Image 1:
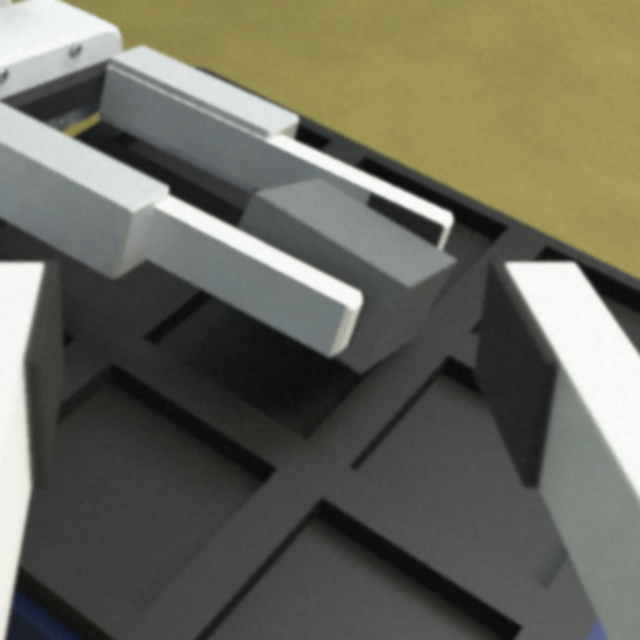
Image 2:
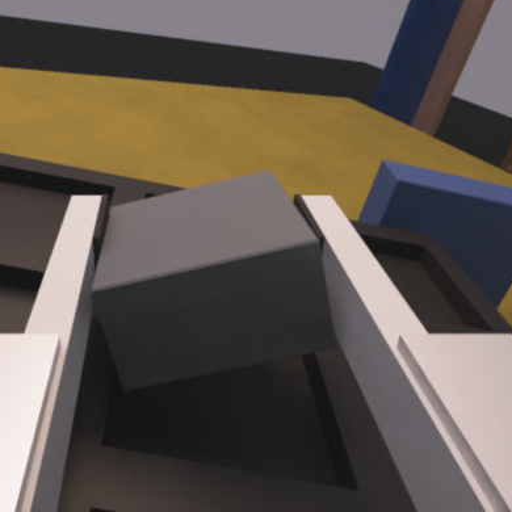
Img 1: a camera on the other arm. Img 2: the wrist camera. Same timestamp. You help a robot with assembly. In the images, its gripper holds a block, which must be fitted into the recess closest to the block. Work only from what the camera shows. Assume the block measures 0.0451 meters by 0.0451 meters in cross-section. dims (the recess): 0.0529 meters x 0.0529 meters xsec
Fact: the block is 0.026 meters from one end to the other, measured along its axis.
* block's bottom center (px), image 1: (316, 310)
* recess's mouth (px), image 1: (277, 335)
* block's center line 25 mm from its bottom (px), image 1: (359, 229)
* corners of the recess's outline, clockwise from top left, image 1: (141, 337), (253, 246), (408, 332), (306, 440)
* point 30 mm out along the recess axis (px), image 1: (295, 250)
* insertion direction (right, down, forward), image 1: [-0.09, 0.76, 0.65]
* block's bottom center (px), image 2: (217, 311)
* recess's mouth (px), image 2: (222, 370)
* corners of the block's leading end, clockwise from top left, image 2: (135, 285), (284, 252), (333, 348), (126, 390)
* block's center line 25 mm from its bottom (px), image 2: (195, 222)
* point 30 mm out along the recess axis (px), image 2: (255, 271)
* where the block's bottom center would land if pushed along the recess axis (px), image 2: (206, 346)
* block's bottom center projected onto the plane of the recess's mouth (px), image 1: (308, 341)
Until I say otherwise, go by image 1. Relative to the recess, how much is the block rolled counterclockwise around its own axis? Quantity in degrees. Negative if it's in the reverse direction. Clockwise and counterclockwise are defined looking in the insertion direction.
3
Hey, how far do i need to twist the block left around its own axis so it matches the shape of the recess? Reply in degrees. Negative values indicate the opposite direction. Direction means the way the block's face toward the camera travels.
3
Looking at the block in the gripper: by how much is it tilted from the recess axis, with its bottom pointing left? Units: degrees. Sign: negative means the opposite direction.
14
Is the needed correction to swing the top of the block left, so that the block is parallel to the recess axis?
yes
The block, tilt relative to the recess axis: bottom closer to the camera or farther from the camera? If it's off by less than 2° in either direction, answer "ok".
closer
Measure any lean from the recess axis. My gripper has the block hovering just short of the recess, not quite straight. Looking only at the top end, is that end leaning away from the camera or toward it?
Away from the camera.
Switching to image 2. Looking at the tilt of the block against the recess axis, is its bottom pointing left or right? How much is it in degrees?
right, 25°
